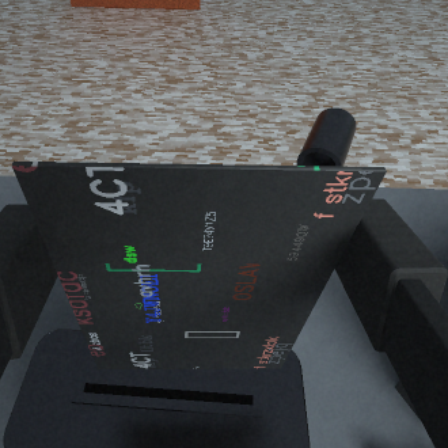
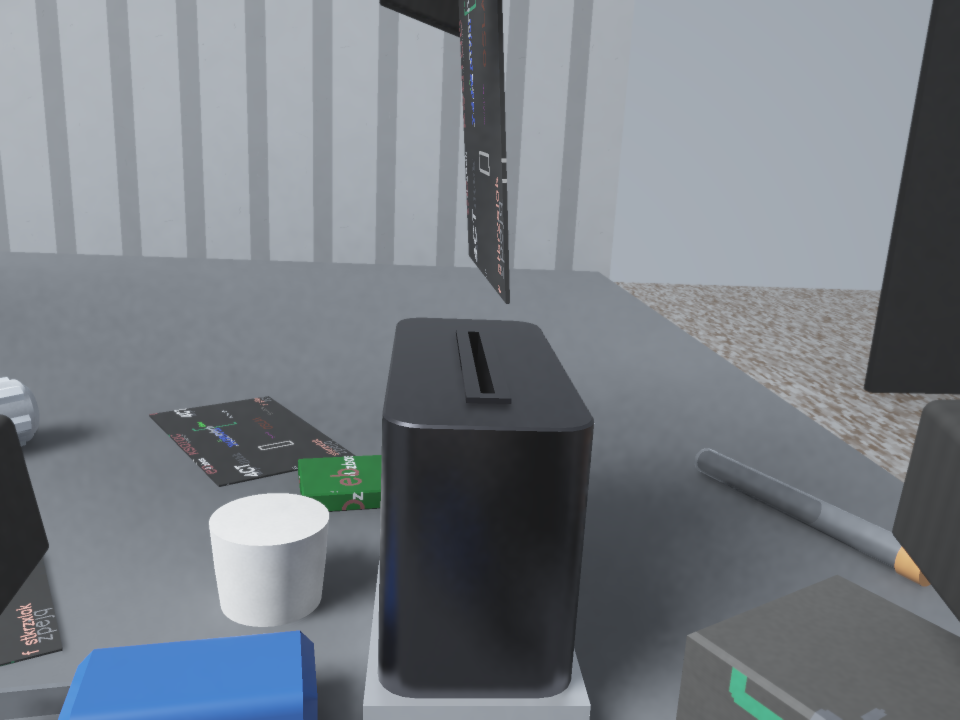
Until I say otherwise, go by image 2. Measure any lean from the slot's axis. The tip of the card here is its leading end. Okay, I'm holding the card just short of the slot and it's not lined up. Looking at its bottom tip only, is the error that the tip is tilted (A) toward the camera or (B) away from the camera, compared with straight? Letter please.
B

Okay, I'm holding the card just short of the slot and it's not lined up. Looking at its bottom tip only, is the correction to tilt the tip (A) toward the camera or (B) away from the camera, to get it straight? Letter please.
A

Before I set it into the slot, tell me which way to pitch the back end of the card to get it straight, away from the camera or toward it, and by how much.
Away from the camera by 2°

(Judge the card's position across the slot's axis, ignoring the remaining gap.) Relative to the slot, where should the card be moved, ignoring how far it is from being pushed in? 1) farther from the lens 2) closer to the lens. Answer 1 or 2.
1

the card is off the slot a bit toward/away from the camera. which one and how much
toward, 8 mm

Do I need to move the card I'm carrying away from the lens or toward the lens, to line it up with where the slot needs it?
I need to move it away from the lens.

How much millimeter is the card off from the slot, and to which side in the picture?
1 mm to the right

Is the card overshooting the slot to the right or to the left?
right

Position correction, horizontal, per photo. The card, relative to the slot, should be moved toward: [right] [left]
Left

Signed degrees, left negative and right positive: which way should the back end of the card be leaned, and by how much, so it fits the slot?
+5°
